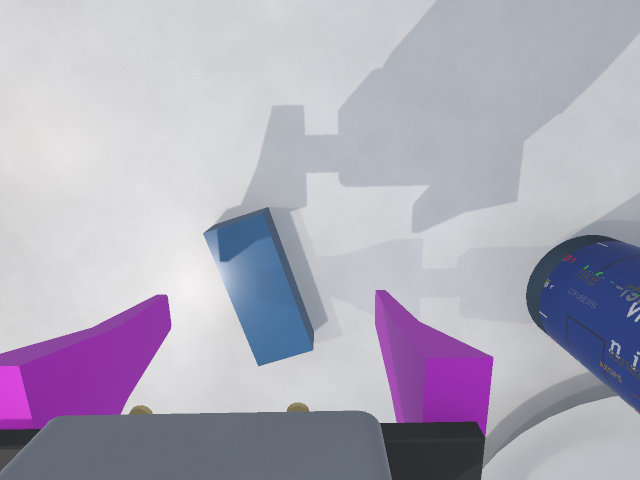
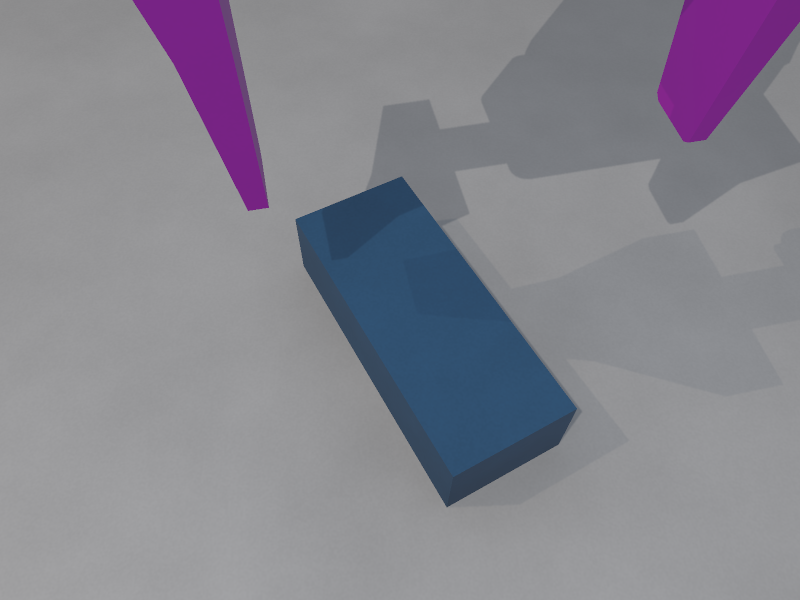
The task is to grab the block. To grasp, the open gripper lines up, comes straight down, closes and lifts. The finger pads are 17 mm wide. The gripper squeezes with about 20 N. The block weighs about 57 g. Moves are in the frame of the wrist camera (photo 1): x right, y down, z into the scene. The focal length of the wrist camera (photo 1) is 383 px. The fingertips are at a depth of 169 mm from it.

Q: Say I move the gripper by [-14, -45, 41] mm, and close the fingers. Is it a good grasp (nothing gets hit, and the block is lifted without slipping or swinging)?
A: Yes
